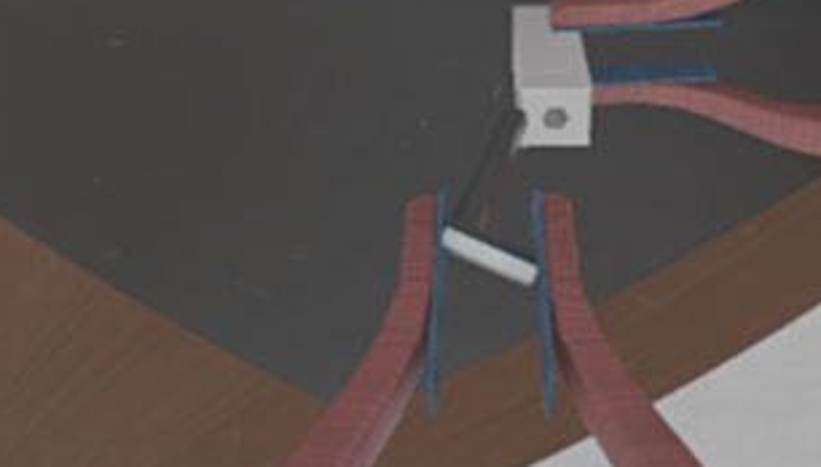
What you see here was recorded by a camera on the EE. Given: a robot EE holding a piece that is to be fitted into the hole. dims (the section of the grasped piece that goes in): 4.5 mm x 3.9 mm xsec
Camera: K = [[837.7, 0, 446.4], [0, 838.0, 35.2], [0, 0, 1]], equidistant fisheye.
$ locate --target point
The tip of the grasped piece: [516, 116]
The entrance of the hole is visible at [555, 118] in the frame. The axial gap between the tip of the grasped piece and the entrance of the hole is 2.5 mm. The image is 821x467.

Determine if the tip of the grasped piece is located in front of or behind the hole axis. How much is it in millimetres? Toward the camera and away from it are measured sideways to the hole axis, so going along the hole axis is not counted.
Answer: in front, 2.7 mm
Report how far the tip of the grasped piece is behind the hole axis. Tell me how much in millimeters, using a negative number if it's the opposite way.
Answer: -2.7
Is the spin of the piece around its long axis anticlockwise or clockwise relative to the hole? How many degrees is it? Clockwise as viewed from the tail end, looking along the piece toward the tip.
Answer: Unclear from this view: probably between 37 degrees clockwise and 9 degrees clockwise. I'd look again from closer, or from another side.
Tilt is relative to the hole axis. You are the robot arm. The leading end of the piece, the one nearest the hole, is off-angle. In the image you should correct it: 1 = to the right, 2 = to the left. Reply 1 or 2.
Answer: 2
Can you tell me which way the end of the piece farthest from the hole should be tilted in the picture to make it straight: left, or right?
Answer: Right
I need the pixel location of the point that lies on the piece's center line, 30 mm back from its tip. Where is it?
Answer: [462, 233]
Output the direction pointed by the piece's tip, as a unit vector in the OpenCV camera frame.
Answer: [0.30, -0.45, 0.84]
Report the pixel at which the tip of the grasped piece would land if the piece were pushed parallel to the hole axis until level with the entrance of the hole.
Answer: [515, 108]
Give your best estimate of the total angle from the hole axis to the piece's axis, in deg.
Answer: 16 degrees
